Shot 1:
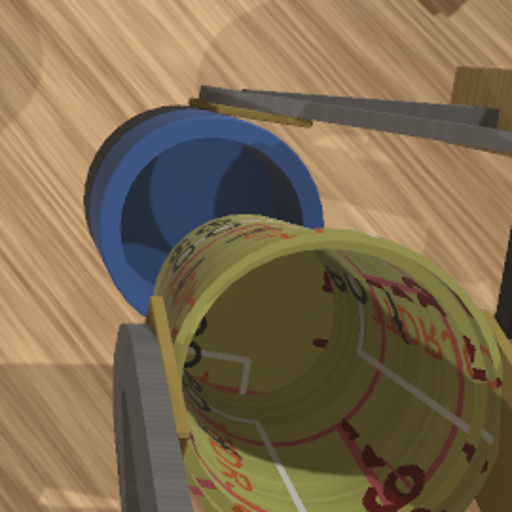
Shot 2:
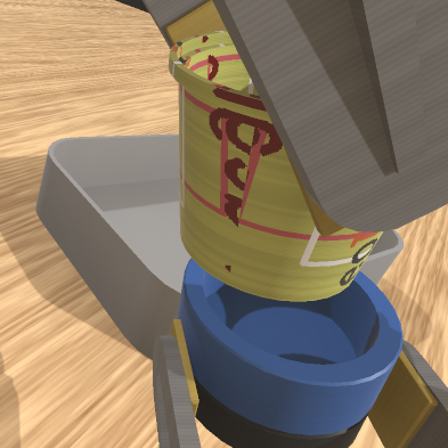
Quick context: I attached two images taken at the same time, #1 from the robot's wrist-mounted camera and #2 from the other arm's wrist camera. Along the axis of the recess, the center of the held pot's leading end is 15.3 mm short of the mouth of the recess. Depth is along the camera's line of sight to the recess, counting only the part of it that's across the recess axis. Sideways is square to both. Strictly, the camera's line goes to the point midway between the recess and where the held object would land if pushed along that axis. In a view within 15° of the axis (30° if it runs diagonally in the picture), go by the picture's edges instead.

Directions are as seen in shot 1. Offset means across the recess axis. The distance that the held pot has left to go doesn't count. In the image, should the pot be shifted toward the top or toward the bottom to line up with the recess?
Toward the top
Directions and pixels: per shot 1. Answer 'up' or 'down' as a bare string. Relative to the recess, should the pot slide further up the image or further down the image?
up
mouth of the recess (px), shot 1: [211, 228]
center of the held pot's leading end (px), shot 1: [245, 306]
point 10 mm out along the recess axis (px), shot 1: [228, 242]
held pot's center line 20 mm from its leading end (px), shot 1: [293, 358]
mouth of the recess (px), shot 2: [286, 294]
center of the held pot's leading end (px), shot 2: [264, 240]
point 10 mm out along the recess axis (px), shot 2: [298, 255]
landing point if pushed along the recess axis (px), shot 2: [247, 303]
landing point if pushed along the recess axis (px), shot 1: [217, 276]
